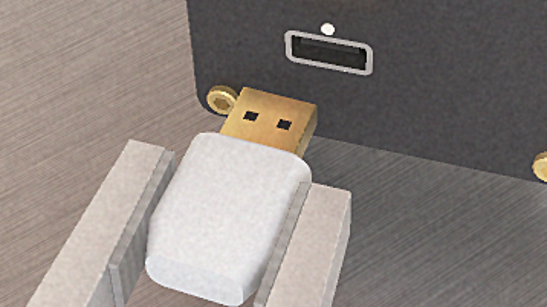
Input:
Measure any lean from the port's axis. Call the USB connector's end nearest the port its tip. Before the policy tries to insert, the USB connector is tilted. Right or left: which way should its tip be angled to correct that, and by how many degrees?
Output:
Left, 2 degrees
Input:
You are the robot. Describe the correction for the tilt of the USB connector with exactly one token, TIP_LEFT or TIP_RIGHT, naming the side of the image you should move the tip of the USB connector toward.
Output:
TIP_LEFT
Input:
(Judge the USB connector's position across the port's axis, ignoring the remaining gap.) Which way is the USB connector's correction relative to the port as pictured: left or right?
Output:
Right
